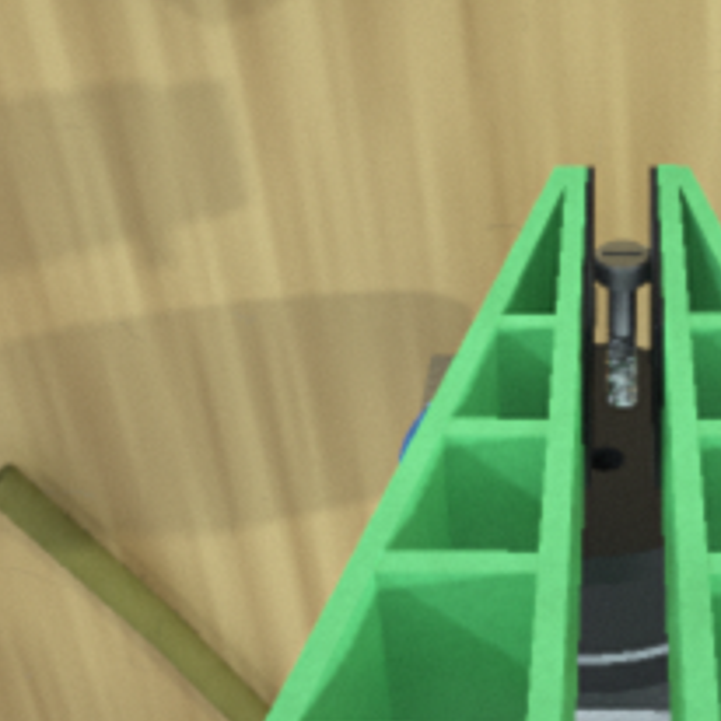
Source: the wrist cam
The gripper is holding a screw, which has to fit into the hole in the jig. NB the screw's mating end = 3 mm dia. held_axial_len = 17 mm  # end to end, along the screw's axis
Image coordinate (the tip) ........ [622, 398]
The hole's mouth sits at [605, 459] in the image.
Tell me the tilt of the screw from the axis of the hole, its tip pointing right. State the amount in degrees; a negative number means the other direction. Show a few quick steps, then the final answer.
Tip at [622, 398]
10 mm back along its center line: [622, 317]
If it were straight, that would be at [622, 315]
The difference has a component of 0.2 px right
At about 10.16 px/mm, that's 0.2 / 10.16 = 0.0 mm
Its rear end leans asin(0.0 / 10) = 0° that way
So: 0
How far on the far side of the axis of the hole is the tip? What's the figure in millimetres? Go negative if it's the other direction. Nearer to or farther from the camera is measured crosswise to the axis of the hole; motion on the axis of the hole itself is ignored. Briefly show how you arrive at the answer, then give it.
Tip at [622, 398], hole at [605, 459]
Gap along the axis ≈ 11.0 mm
Pushed straight in, it lands at [623, 483]
Its miss has a component of 24.8 px toward the camera
Scale that way ≈ 5.84 px/mm
Offset = 24.8 / 5.84 = 4.2 mm
So: -4.2
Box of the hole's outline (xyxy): [585, 446, 625, 471]
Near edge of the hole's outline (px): [605, 471]
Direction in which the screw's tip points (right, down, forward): [0.02, 0.85, 0.52]
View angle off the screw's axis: 53°
